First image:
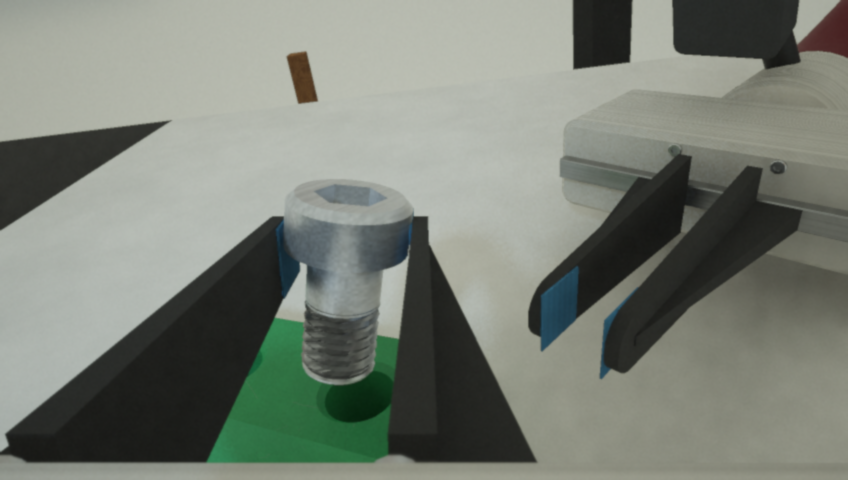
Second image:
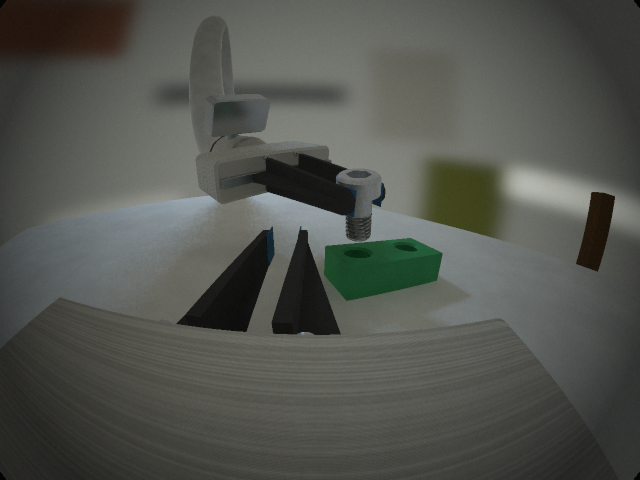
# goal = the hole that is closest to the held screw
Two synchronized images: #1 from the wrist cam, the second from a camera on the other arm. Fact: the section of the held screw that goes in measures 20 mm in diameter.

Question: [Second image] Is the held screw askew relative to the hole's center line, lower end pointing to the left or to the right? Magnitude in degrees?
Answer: Right, 3°
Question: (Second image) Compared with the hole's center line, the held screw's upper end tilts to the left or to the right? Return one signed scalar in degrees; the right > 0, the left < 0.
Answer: -3
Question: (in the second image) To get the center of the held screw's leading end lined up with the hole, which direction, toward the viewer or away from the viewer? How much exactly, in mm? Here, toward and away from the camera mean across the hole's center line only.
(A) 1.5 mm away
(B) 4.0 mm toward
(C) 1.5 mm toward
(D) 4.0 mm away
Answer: B
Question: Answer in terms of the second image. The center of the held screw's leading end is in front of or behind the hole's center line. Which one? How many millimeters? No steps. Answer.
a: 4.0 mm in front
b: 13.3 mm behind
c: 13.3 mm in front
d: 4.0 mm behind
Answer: d
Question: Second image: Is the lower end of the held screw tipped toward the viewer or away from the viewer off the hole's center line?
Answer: Away
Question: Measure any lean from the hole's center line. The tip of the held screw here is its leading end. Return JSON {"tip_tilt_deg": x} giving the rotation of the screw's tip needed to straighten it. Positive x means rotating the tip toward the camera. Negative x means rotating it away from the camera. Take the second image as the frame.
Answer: {"tip_tilt_deg": 16}
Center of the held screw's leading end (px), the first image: (338, 364)
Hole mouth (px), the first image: (358, 389)
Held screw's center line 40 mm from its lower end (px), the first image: (348, 228)
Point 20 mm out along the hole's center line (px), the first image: (344, 335)
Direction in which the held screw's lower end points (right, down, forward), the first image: [-0.12, 0.93, 0.36]
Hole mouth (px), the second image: (357, 252)
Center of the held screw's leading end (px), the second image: (358, 235)
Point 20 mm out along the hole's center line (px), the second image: (359, 226)
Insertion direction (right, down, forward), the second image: [-0.03, 0.95, 0.31]
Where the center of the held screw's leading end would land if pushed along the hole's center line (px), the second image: (356, 250)
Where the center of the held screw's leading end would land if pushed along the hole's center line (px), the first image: (347, 397)
